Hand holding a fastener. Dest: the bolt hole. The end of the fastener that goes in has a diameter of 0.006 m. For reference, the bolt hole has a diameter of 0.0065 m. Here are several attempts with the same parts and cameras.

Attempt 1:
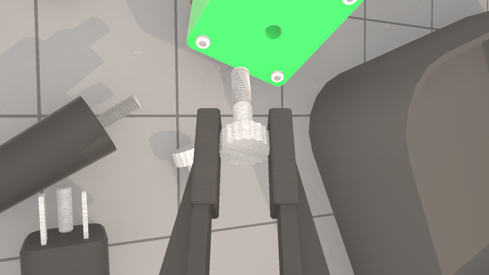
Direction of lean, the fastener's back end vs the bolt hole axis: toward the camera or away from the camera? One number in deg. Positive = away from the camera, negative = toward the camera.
3.5
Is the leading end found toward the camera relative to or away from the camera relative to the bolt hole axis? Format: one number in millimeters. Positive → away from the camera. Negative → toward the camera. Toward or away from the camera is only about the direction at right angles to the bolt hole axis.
-4.3
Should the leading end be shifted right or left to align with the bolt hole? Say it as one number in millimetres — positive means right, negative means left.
11.8
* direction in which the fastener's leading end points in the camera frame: [-0.05, -0.83, 0.56]

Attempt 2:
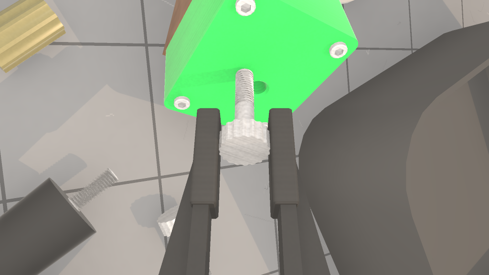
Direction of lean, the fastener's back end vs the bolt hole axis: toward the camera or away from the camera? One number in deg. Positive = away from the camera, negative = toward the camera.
-1.1
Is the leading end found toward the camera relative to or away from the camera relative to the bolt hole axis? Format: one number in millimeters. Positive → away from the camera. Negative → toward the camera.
-8.5
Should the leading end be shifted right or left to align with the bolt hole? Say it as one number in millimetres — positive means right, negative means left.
3.6
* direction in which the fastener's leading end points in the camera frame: [0.00, -0.80, 0.61]

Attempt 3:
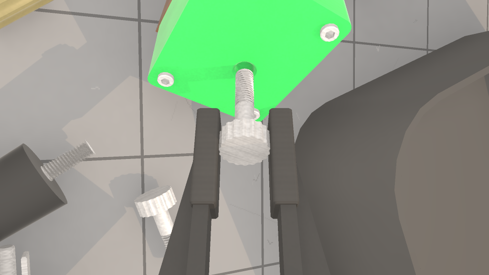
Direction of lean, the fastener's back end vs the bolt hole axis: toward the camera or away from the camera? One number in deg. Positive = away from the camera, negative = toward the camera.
0.0
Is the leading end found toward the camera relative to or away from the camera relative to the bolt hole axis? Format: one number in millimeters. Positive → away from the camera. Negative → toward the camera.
0.0
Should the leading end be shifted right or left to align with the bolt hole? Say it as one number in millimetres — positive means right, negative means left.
0.0
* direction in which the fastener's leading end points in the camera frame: [0.00, -0.80, 0.61]

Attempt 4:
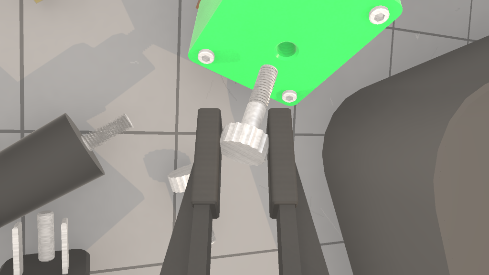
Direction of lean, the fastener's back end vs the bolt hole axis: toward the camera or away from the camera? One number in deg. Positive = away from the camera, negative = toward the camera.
7.0
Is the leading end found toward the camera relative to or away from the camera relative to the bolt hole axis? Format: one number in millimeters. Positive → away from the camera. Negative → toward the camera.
1.3
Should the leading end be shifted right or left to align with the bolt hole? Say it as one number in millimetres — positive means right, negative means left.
5.3
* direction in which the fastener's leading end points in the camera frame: [0.29, -0.85, 0.44]

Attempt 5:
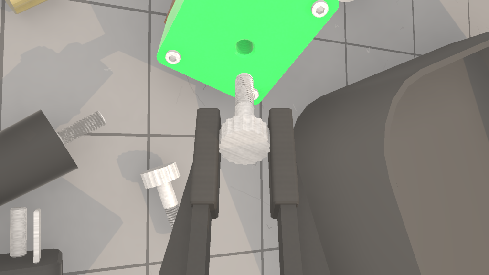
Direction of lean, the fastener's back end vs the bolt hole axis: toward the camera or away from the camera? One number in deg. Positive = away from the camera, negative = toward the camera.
0.1
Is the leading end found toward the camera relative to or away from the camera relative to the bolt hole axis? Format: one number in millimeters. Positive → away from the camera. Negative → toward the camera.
0.1
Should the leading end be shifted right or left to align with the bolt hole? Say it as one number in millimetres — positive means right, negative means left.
0.0
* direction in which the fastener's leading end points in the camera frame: [0.00, -0.72, 0.69]

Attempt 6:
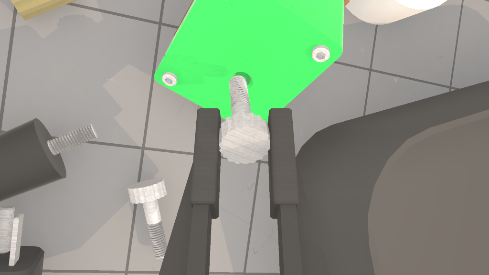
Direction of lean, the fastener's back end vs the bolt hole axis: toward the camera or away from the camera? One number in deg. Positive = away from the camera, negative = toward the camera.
-10.9
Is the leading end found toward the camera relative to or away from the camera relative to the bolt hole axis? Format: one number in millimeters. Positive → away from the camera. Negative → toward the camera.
-3.5
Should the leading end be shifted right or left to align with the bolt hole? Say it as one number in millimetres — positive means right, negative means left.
1.0
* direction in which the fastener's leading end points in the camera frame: [-0.08, -0.68, 0.73]

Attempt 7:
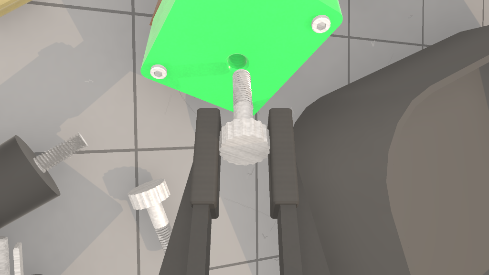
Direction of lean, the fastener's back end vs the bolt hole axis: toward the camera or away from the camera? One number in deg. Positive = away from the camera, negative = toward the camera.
-0.8
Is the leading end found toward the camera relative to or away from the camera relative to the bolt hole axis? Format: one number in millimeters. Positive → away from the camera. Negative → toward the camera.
1.6
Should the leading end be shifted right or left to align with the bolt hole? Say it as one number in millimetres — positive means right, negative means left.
-1.5
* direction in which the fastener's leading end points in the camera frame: [-0.04, -0.79, 0.62]
